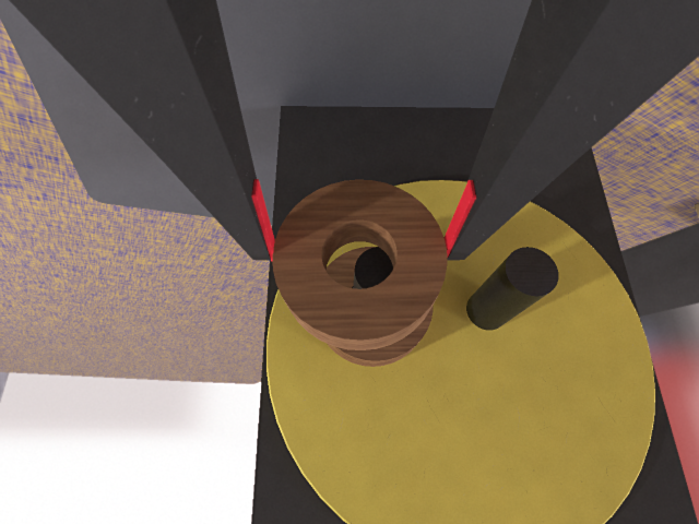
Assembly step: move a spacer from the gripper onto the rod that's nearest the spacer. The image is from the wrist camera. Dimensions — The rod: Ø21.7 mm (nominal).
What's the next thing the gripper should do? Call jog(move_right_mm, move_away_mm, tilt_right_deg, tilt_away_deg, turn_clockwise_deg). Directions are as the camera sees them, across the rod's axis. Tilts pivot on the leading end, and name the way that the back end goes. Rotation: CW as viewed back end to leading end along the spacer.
jog(8.1, 6.8, 3, 1, 0)
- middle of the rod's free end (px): (381, 270)
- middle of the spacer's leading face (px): (359, 272)
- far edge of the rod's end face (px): (385, 247)
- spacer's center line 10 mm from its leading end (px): (359, 261)
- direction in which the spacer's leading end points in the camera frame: [0.03, 0.39, 0.92]
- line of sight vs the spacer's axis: 21°
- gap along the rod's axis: 11.3 mm
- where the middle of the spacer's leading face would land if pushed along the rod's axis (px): (358, 282)
